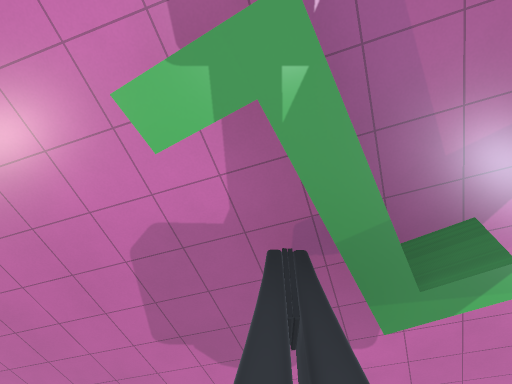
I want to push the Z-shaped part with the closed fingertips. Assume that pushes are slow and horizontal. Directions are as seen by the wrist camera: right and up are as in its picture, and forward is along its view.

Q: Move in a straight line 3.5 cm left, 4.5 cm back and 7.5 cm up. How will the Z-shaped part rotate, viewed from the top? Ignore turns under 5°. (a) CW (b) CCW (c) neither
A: a
